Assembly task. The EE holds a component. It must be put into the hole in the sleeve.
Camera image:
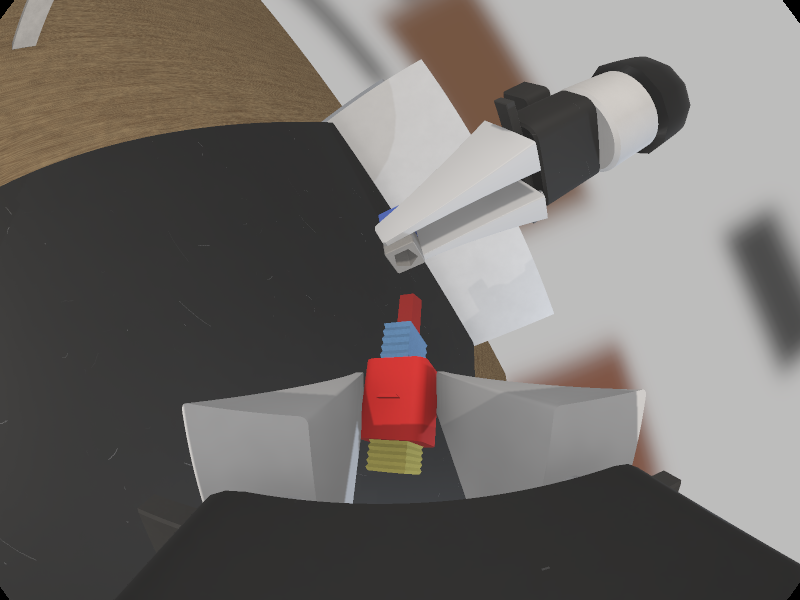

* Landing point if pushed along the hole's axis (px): (402, 263)
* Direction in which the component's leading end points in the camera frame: [0.09, -0.85, 0.52]
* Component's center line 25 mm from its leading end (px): (406, 346)
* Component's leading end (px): (409, 299)
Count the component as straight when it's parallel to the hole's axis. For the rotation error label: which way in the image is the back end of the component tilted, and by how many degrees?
Left, 14°
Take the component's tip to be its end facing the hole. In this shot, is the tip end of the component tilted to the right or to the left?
It's tilted to the right.
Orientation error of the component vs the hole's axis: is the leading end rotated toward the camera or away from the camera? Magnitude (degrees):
Toward, 5 degrees
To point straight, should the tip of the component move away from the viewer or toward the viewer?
away
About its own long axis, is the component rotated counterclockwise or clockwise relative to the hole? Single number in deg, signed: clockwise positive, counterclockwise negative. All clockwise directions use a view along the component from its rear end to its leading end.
5
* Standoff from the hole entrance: 2.5 cm
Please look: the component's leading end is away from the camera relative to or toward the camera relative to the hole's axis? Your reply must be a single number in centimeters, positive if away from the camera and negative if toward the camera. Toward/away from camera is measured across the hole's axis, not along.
0.3
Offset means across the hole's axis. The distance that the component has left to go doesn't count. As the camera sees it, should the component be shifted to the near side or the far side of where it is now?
the near side
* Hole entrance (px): (405, 258)
